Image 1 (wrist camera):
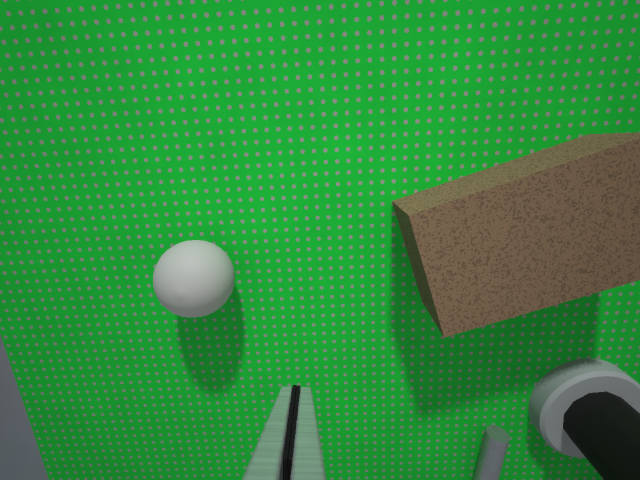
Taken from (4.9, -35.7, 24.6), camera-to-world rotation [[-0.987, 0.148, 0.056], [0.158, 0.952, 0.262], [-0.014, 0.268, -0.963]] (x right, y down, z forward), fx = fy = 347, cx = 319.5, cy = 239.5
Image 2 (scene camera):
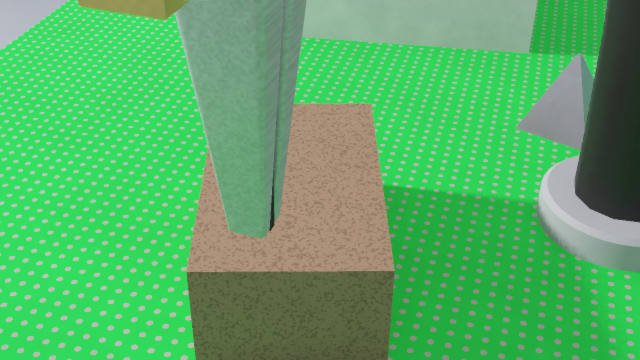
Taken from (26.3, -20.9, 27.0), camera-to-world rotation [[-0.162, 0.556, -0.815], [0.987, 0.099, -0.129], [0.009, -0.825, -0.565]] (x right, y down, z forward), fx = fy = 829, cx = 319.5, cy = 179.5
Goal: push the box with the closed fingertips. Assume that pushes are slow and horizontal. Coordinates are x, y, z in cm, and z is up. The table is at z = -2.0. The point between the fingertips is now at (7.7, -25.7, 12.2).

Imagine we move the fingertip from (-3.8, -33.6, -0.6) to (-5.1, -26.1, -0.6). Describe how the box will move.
It slides, and turns counterclockwise by about 30° (seen from above).

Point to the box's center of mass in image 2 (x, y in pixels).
(292, 219)
